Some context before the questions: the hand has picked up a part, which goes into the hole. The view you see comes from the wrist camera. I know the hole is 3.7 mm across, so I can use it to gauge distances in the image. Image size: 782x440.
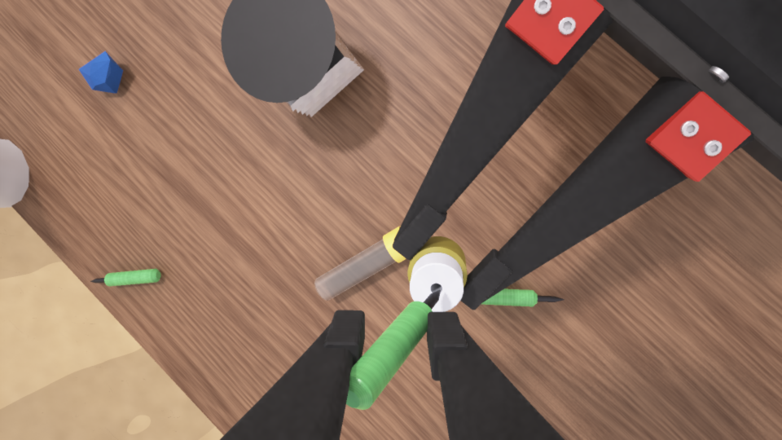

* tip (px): (439, 290)
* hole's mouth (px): (436, 288)
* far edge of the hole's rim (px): (436, 294)
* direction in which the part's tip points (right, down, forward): [0.46, -0.32, 0.83]
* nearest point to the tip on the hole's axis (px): (436, 293)
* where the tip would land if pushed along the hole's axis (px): (440, 285)

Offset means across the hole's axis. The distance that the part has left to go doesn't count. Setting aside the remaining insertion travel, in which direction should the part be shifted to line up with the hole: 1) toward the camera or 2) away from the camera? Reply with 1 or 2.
2

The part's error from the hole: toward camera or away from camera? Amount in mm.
Toward camera, 1 mm.

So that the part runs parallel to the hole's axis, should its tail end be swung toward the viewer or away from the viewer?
toward

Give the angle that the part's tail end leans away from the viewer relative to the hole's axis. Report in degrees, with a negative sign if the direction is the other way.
+5

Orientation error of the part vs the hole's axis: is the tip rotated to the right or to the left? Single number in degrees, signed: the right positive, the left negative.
+20
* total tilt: 21°
